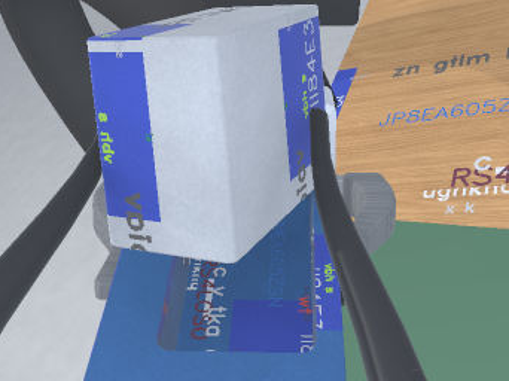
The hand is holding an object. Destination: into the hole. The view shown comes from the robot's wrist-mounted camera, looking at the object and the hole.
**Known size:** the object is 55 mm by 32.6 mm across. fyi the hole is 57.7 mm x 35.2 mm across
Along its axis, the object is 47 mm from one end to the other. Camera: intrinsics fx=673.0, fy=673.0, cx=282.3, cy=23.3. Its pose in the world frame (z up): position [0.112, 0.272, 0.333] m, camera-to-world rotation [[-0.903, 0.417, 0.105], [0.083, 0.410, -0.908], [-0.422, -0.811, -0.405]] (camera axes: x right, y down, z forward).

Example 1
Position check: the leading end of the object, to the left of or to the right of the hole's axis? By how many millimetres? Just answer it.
3 mm left
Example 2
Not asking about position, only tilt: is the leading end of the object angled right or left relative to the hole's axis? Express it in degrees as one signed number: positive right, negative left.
+3
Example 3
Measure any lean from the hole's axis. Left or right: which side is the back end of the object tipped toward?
Left
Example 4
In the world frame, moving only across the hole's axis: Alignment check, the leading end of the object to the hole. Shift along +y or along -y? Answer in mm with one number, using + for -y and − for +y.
-3
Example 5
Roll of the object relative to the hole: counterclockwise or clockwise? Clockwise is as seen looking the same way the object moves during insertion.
clockwise
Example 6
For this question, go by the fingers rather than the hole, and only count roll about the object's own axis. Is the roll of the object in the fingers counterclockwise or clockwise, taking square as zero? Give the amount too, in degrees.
26° clockwise
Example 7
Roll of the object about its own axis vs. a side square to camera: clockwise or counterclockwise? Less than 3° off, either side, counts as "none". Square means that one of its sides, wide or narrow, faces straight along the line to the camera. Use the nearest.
clockwise
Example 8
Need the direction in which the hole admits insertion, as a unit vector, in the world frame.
[0.42, -0.08, -0.91]
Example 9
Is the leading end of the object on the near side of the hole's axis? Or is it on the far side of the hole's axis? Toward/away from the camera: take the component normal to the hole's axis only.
far side
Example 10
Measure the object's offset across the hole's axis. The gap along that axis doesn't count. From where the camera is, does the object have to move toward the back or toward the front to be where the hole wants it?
front
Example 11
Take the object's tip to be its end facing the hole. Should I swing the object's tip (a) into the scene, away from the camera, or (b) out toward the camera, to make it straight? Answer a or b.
a
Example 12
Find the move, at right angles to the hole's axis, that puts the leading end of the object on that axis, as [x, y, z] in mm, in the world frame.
[-2.4, 2.6, -1.4]
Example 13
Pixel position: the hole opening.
[244, 247]
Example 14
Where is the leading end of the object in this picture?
[231, 205]
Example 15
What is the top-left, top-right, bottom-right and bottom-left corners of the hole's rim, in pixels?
[190, 169], [312, 171], [317, 353], [153, 350]
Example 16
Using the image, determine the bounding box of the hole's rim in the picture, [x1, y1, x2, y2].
[153, 169, 317, 353]
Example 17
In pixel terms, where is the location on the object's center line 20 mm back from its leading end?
[224, 127]
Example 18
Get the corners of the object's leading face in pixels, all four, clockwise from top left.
[110, 245], [229, 165], [330, 173], [234, 264]
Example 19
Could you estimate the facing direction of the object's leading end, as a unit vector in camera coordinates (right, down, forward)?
[0.08, 0.99, 0.12]
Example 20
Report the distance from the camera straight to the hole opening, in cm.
17.9 cm
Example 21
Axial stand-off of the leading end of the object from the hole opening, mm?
12 mm
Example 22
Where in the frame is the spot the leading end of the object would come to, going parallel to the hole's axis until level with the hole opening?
[233, 240]
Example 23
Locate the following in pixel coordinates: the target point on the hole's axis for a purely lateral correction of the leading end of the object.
[243, 213]
